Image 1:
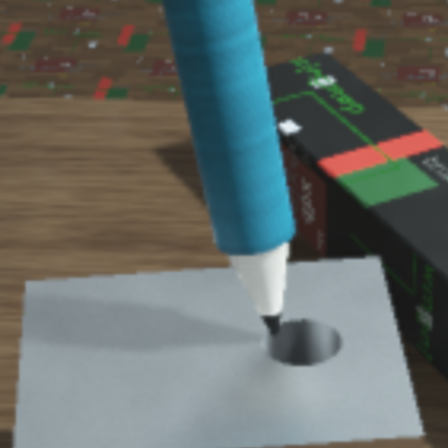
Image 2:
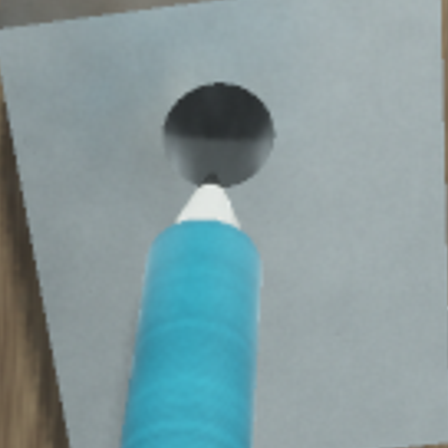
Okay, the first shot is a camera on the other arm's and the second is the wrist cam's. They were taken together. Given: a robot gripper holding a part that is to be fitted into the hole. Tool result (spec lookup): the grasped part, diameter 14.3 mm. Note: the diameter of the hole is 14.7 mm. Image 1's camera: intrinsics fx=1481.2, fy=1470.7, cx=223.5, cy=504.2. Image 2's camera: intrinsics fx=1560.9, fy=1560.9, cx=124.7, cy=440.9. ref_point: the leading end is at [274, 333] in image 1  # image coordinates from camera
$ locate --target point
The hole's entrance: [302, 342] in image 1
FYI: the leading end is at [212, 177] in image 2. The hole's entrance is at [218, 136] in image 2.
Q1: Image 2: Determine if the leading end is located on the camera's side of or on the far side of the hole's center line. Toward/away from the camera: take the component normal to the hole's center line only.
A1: far side
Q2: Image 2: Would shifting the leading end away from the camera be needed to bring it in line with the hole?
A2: no
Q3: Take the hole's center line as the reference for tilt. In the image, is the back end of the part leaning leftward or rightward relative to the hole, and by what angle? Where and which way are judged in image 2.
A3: Leftward, 6°
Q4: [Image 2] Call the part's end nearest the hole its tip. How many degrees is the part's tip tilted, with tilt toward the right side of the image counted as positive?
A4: 6°
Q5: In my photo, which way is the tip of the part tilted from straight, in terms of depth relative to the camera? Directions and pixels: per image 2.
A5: Toward the camera
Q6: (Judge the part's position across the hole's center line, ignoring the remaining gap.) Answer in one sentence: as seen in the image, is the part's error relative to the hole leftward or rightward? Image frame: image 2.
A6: Its error is leftward.
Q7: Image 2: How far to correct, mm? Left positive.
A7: -1.4 mm
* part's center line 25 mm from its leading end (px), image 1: [250, 212]
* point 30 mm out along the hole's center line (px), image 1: [300, 201]
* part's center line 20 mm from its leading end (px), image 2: [203, 265]
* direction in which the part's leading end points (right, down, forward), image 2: [0.09, -0.67, 0.74]
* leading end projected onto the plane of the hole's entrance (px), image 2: [211, 172]
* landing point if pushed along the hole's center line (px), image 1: [275, 339]
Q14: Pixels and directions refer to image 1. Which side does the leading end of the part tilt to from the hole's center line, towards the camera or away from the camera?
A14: towards
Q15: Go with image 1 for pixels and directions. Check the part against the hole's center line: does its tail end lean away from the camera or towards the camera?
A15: away
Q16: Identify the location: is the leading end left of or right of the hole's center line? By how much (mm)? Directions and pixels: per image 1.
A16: 5.0 mm left
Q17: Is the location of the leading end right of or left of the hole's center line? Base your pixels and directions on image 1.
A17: left
